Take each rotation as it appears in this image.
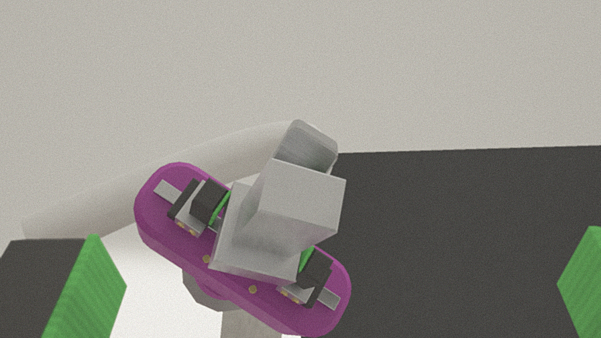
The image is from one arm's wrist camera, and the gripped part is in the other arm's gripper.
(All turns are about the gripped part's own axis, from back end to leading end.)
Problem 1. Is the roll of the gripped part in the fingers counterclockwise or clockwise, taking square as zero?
Counterclockwise
